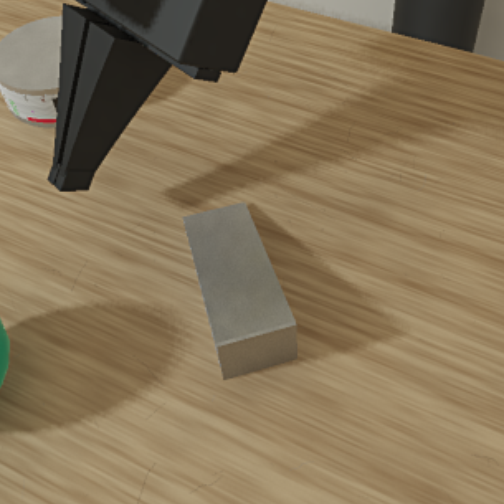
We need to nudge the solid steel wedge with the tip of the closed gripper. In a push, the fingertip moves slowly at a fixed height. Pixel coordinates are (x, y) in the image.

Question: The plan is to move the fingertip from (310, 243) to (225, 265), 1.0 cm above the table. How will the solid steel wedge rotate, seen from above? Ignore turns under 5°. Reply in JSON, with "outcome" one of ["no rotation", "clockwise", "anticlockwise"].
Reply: {"outcome": "anticlockwise"}
